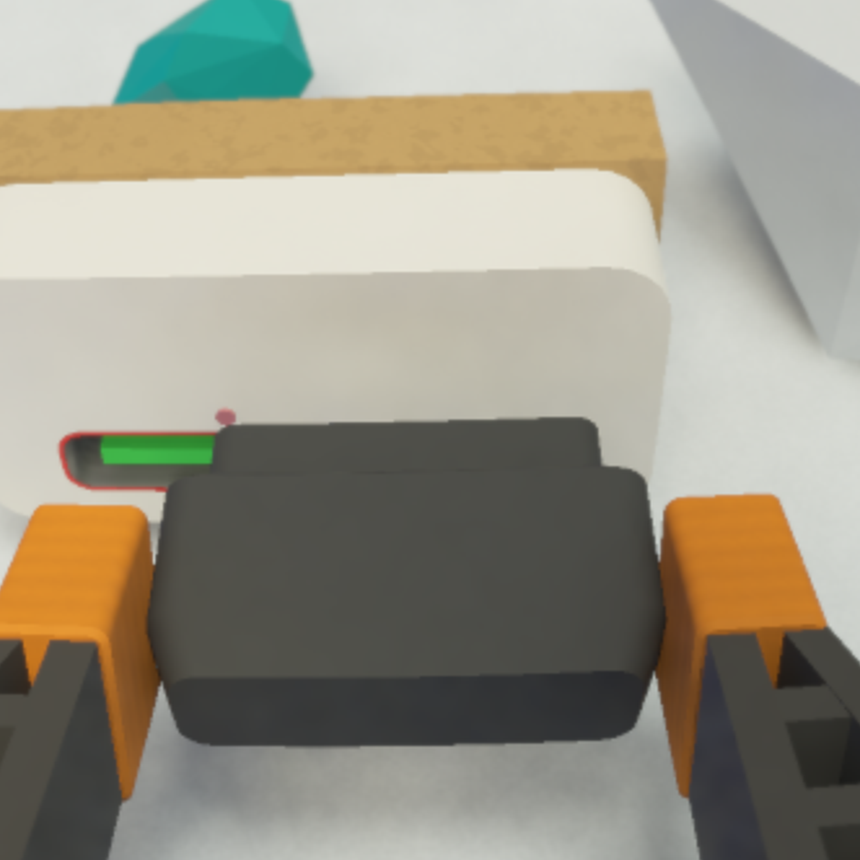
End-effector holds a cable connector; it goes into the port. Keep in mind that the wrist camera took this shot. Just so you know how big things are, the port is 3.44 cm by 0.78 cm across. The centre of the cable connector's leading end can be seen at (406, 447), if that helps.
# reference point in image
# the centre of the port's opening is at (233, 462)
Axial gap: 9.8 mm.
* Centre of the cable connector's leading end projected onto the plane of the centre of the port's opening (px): (406, 370)
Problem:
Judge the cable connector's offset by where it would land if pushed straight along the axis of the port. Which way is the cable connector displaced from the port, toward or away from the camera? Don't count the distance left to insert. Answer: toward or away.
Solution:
toward
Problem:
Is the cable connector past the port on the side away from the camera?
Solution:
No
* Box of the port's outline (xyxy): [65, 433, 406, 487]
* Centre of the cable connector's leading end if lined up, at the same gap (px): (224, 537)
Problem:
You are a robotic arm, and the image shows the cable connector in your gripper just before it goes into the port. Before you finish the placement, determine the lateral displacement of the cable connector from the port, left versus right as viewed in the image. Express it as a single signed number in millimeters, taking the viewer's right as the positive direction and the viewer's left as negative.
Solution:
+16 mm
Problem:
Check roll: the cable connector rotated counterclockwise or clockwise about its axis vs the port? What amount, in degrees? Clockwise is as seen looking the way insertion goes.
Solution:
0 deg
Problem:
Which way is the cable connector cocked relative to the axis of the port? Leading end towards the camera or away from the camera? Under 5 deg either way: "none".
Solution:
none
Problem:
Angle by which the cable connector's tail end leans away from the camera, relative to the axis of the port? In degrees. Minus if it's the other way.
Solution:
0
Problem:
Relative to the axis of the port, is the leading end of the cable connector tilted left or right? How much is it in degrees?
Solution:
0 deg
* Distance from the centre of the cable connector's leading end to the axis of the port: 22 mm
